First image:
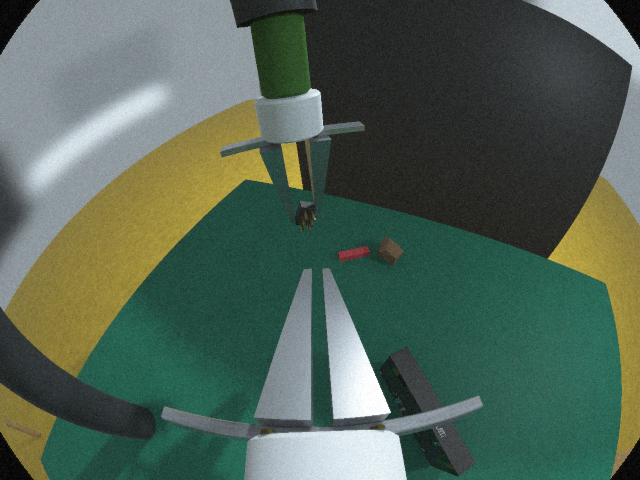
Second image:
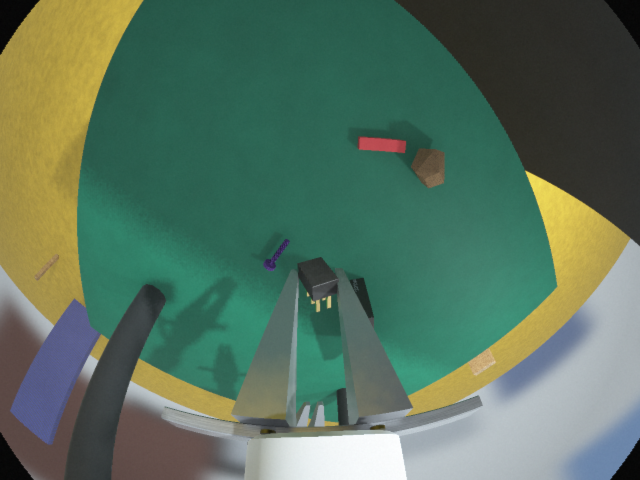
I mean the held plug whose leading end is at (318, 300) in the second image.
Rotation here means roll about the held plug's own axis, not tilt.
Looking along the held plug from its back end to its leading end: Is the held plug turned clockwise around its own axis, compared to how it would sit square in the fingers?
no

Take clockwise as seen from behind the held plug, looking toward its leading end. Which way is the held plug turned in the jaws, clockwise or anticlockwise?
anticlockwise

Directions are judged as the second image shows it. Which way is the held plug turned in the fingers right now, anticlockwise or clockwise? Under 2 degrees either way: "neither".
anticlockwise

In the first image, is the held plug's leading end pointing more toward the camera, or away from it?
toward
